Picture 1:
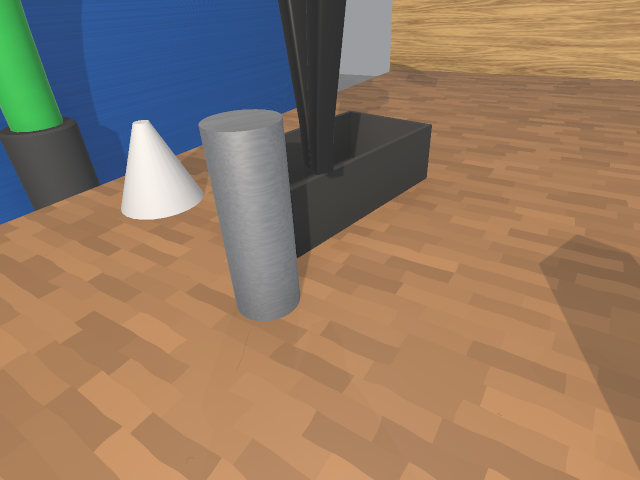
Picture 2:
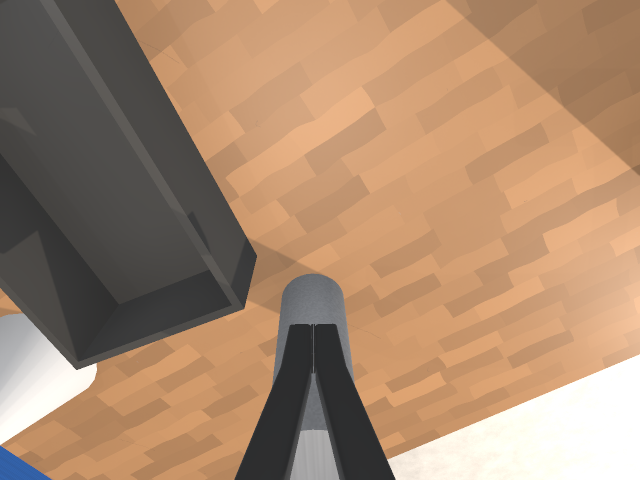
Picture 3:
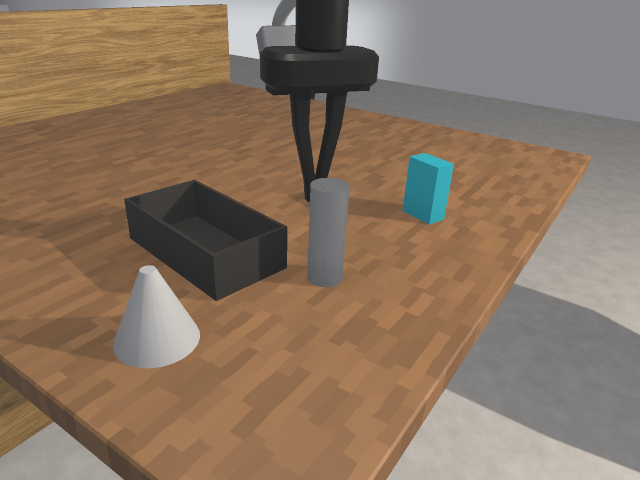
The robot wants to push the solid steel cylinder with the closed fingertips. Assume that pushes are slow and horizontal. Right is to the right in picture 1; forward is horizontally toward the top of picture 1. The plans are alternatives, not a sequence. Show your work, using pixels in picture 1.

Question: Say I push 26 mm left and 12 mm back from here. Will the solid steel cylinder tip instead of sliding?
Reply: Center of mass: (256, 221)
Path: (318, 167) to (265, 178)
The push is 73 mm up, and the edge of the base is 18 mm past the center of mass.
Tipping takes table friction over about 0.2, and most tables have more.
Answer: Yes.

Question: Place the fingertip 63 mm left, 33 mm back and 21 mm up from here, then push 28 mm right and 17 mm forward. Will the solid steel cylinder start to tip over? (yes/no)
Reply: Center of mass: (256, 221)
Path: (164, 156) to (238, 140)
The push is 93 mm up, and the edge of the base is 18 mm past the center of mass.
Tipping takes table friction over about 0.2, and most tables have more.
Answer: yes

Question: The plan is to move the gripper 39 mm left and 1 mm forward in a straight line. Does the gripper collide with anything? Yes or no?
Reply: Path of the gripper's tip: (318, 167) to (241, 170)
Height above the table: 73 mm to 73 mm
After 15 mm, a finger hits the solid steel cylinder at (278, 113).
Answer: Yes
